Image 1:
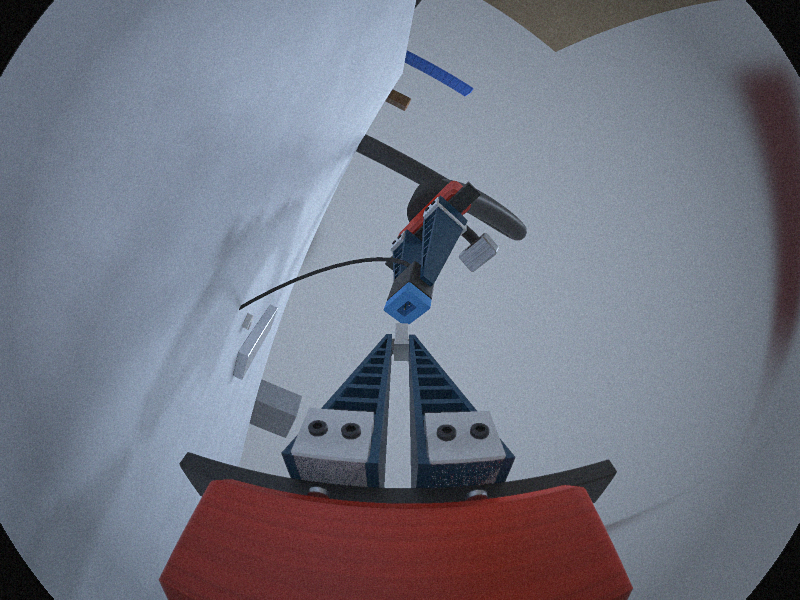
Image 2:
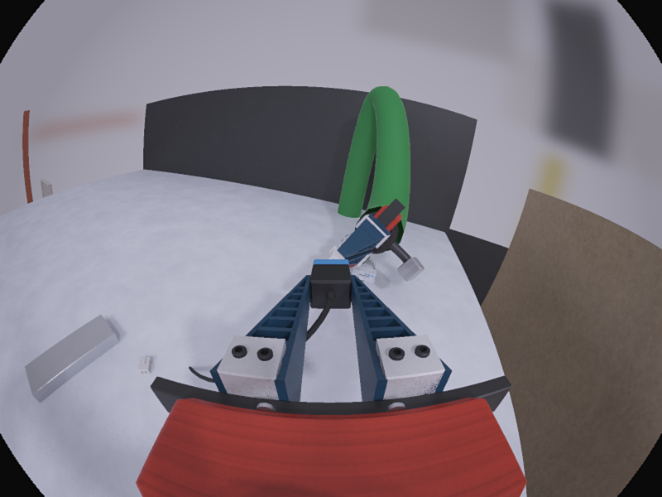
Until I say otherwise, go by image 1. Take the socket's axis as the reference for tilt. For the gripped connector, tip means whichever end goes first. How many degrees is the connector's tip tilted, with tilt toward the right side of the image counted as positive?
-10°
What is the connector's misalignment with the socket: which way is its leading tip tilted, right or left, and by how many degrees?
Left, 10 degrees
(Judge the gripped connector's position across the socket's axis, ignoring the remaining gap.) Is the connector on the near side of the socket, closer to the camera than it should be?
Yes
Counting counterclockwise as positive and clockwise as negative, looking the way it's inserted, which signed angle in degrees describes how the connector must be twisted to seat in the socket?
-39°
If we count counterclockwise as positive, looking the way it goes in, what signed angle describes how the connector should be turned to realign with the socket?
-39°
